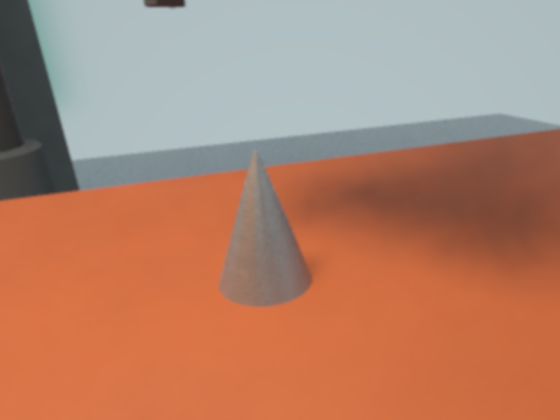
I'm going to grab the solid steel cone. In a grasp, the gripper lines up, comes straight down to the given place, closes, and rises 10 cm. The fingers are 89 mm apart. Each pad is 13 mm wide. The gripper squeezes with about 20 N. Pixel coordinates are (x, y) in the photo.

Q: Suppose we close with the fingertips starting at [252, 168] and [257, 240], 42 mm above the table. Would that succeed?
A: Yes
